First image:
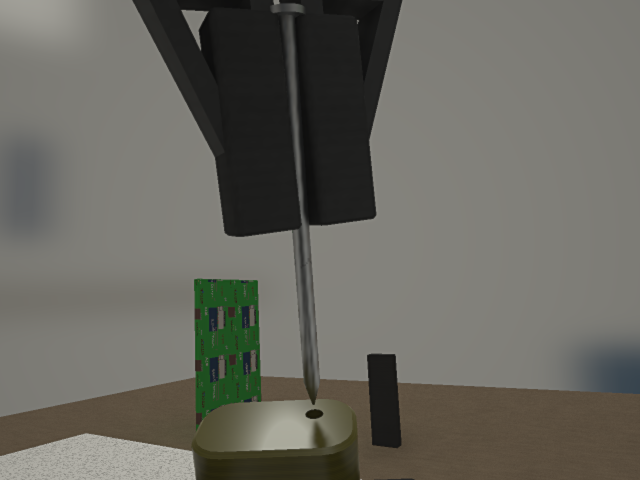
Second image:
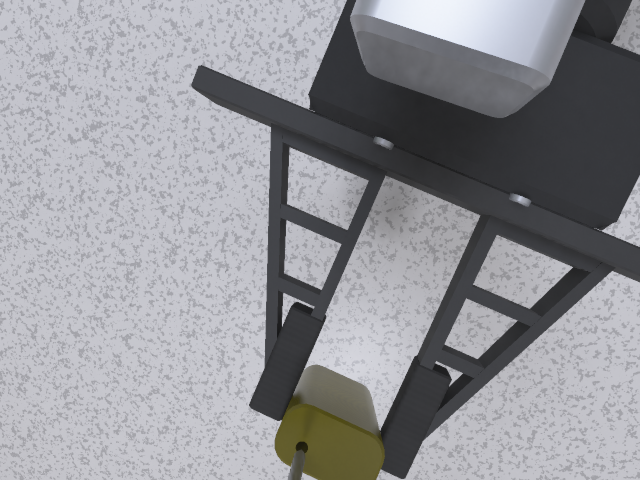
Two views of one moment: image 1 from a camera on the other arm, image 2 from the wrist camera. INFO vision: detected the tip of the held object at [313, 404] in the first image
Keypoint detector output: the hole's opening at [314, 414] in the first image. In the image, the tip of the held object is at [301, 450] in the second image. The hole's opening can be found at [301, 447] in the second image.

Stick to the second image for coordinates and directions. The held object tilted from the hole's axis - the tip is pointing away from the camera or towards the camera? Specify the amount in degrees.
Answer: 0°
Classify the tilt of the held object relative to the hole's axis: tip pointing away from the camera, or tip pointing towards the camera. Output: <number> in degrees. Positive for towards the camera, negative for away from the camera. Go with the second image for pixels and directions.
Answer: 0
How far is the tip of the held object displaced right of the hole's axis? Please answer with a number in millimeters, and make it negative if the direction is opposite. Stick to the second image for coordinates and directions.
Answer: 0.0
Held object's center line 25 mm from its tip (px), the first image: [302, 253]
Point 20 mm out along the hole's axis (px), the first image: [305, 295]
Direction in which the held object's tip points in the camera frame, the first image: [0.06, 0.98, 0.18]
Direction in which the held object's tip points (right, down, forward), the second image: [0.05, 0.07, 1.00]
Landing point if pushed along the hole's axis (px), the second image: [301, 447]
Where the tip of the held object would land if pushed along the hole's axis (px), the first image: [314, 414]
